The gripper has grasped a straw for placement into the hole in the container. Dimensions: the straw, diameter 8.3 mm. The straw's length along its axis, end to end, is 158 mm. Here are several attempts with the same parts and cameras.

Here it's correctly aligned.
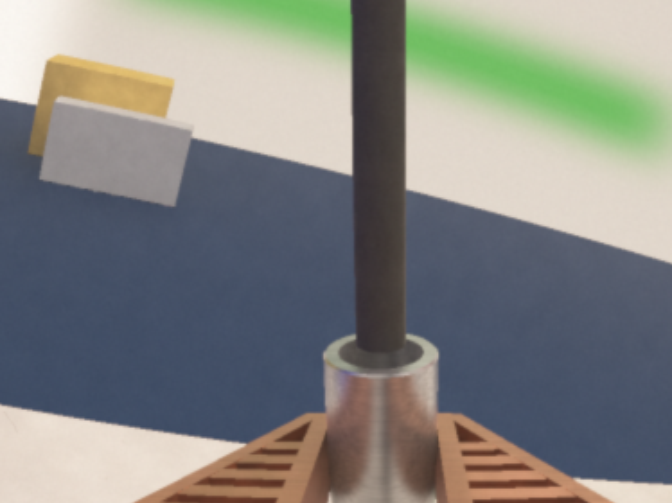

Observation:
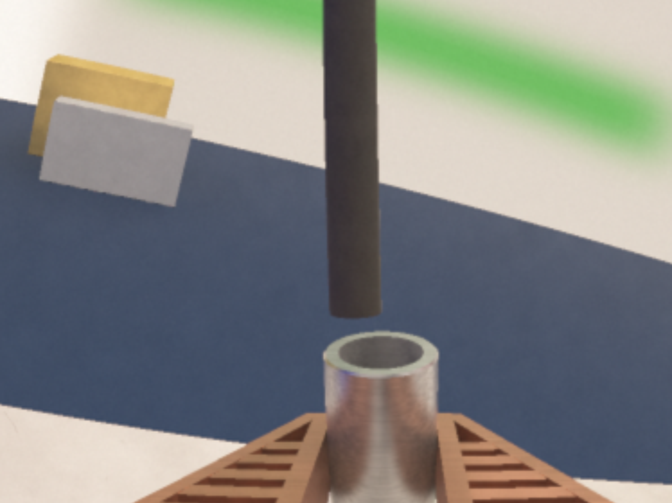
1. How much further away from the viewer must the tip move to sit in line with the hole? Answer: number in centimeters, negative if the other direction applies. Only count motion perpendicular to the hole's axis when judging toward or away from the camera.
0.39
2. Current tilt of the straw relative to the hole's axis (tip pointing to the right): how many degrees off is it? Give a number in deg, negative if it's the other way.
0
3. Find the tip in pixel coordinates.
[355, 312]

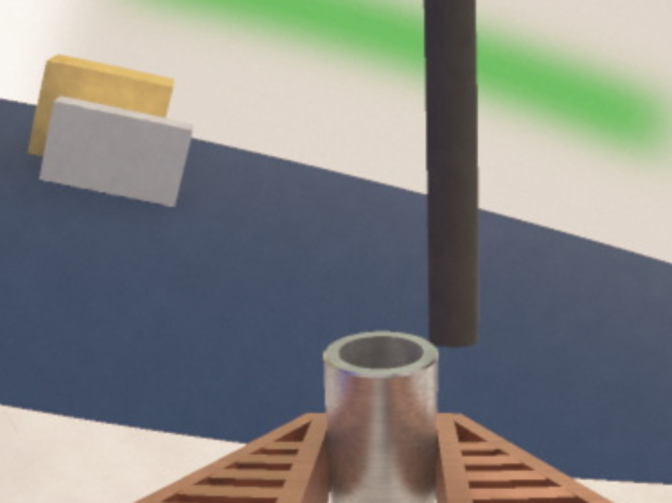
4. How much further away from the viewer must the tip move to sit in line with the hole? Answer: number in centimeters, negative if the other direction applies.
0.03
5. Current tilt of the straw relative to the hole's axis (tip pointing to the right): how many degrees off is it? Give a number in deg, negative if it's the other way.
1
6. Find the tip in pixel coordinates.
[453, 340]

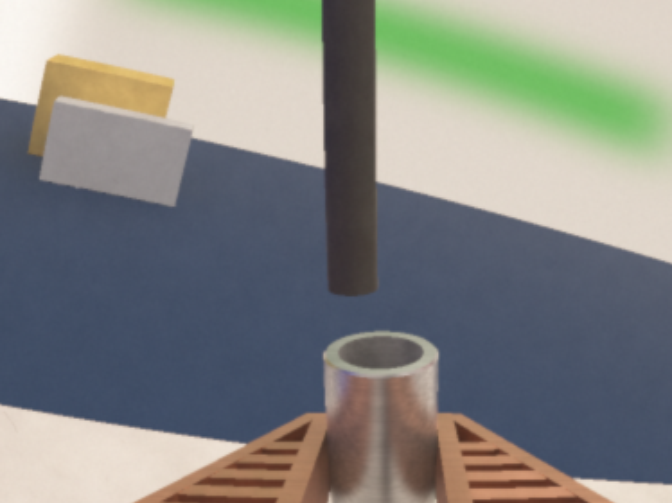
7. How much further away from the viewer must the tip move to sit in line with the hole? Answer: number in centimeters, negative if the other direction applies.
-0.22
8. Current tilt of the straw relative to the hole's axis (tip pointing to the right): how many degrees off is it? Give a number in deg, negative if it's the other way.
0
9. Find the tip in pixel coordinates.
[352, 288]

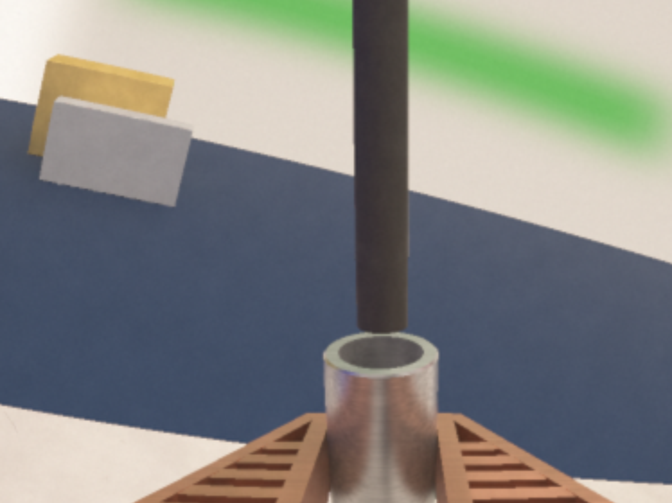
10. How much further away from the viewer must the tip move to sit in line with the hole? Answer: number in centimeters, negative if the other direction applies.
0.26
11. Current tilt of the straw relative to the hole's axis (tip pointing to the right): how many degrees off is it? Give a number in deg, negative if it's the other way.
0
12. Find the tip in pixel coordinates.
[382, 324]

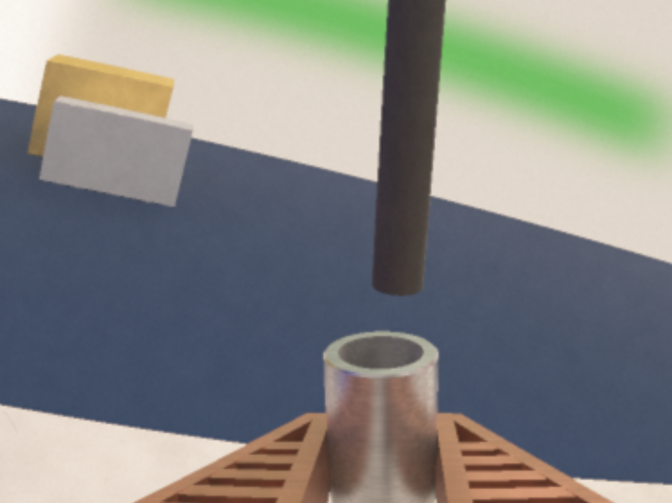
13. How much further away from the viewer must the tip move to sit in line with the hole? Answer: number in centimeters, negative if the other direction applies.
0.11
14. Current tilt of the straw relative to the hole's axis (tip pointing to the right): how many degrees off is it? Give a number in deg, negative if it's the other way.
-4
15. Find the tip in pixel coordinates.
[397, 285]

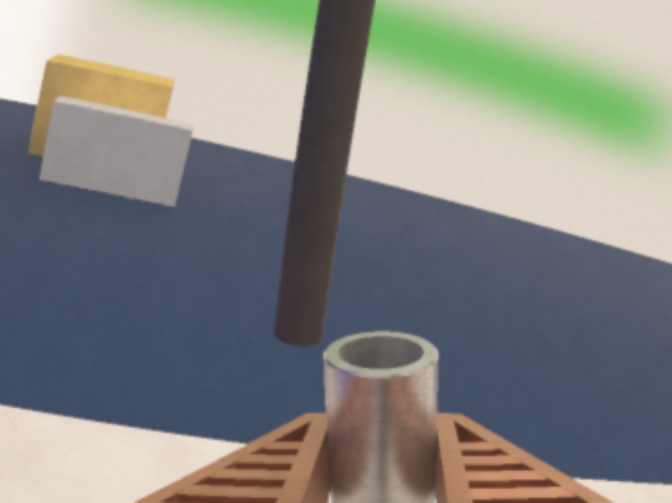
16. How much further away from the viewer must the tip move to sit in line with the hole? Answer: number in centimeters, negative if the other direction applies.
-0.19
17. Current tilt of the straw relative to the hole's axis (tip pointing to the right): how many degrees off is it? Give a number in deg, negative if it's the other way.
-10
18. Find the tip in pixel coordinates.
[297, 335]

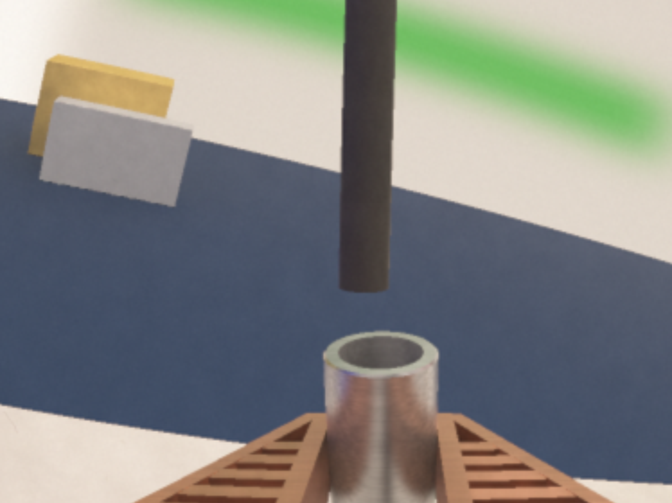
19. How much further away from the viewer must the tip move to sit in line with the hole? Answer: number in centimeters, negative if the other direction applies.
-0.19
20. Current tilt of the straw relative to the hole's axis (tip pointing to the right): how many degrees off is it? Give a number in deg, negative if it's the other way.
-2
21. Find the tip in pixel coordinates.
[363, 287]
